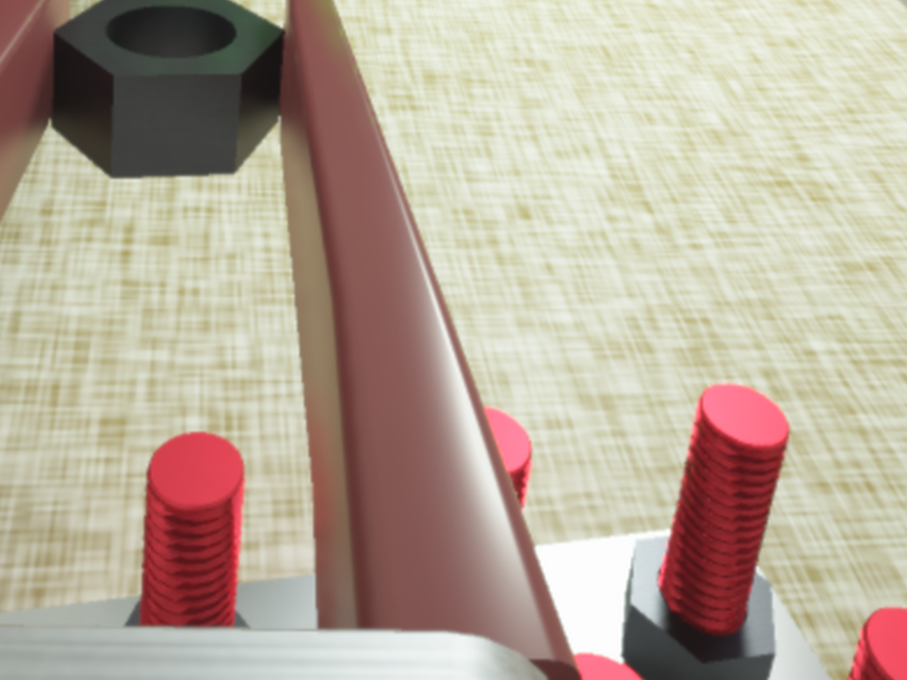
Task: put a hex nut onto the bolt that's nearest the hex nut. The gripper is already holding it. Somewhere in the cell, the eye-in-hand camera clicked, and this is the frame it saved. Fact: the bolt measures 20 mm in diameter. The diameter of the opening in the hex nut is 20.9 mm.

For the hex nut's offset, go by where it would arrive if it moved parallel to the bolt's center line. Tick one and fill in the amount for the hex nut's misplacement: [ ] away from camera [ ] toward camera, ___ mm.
Toward camera, 13 mm
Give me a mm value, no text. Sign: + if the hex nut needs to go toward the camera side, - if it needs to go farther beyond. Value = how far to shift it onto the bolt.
-13
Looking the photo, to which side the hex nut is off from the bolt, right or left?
Left
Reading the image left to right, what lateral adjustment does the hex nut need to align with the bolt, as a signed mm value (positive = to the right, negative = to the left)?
+8 mm
